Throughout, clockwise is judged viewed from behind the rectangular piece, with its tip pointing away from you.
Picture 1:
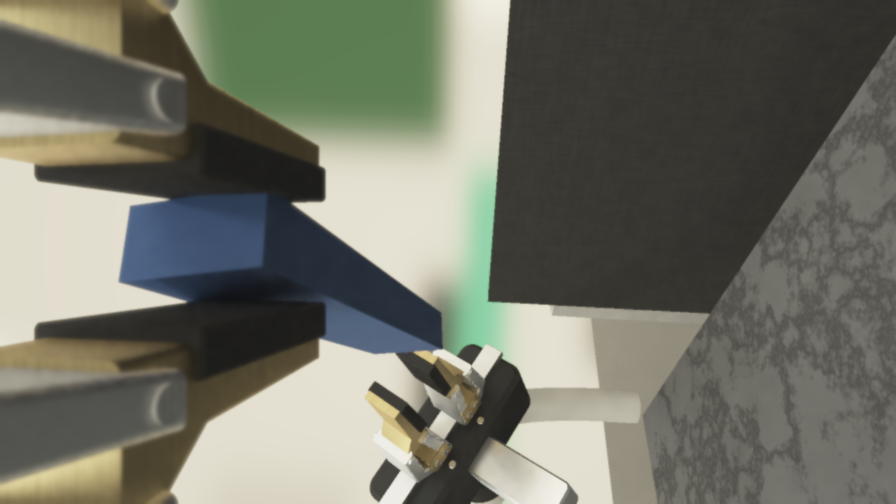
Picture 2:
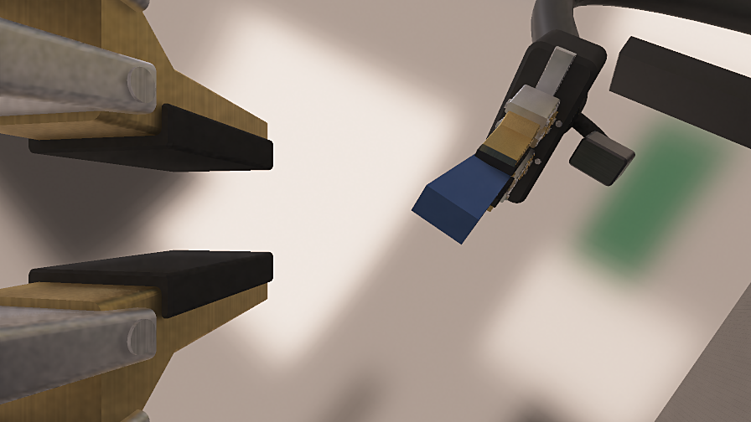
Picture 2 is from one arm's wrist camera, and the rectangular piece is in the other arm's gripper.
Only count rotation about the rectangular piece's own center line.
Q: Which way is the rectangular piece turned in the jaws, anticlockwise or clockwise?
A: Anticlockwise
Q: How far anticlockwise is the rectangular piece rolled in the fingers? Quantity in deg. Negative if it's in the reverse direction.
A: +6
